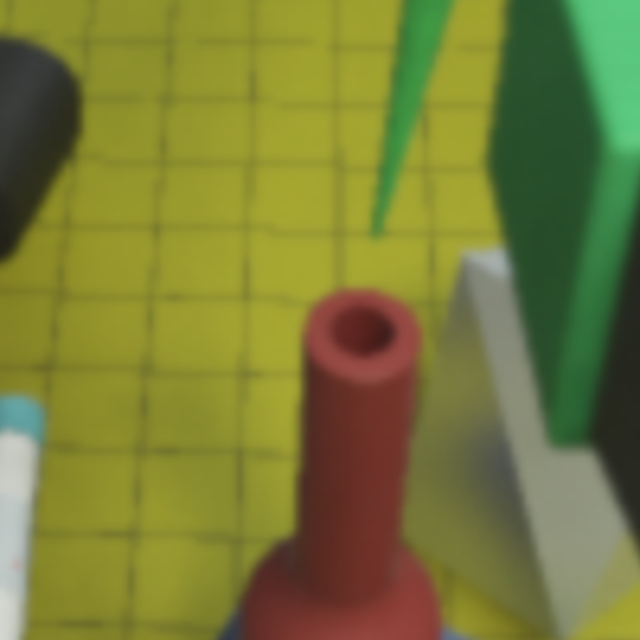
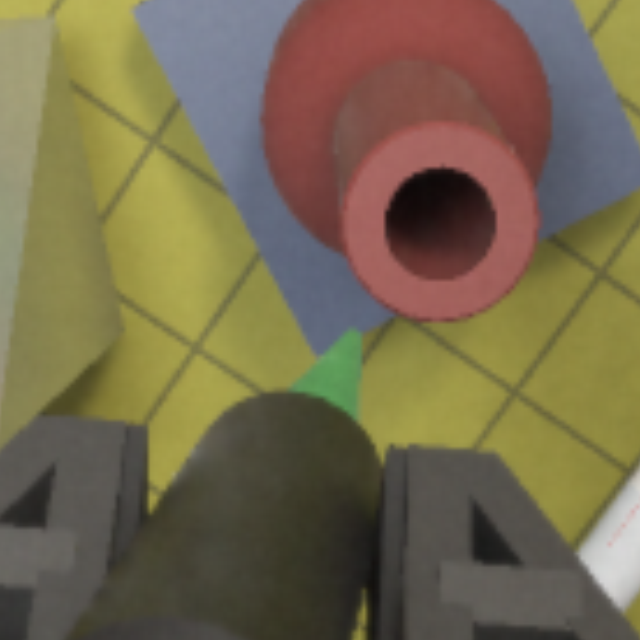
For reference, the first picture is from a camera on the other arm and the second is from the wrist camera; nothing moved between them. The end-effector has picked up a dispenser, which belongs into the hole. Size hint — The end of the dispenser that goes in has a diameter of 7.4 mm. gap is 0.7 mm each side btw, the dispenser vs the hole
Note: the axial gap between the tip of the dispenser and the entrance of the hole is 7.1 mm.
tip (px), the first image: (374, 236)
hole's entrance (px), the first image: (362, 330)
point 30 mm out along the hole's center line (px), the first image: (374, 170)
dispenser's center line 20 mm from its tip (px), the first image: (399, 128)
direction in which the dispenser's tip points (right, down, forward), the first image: [-0.09, 0.72, 0.69]
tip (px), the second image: (352, 339)
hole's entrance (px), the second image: (440, 224)
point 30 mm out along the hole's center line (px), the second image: (464, 297)
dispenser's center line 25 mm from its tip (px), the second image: (326, 397)
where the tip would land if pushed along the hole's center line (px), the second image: (350, 320)
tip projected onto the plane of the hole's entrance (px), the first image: (372, 272)
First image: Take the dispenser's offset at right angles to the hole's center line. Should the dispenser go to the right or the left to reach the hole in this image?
The left
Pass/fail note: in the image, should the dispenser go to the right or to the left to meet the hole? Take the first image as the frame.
To the left
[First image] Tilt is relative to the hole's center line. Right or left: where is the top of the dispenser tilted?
right
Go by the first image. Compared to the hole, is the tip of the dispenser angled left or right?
Left.
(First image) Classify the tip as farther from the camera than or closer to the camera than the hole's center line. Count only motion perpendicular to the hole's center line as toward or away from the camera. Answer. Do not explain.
farther
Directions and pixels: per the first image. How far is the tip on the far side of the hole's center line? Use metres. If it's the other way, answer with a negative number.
0.0101
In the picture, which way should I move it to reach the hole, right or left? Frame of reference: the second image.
right
